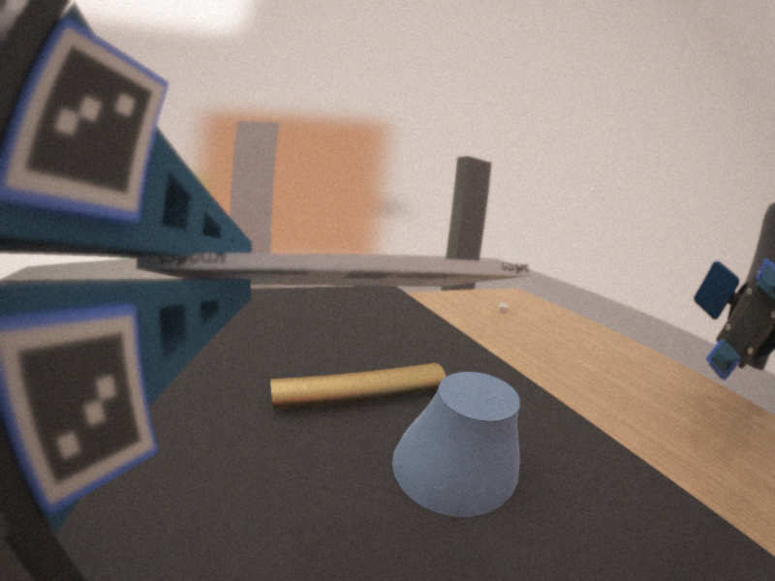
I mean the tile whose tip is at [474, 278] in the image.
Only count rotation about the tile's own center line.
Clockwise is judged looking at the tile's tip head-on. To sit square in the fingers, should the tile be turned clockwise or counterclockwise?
counterclockwise

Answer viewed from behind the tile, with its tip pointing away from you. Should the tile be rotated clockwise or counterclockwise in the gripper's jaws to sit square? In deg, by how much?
clockwise, 4 degrees

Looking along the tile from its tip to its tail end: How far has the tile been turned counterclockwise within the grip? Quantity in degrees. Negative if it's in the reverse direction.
-4

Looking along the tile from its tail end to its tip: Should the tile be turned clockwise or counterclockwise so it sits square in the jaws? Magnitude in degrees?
clockwise, 4 degrees

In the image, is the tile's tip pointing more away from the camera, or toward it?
away
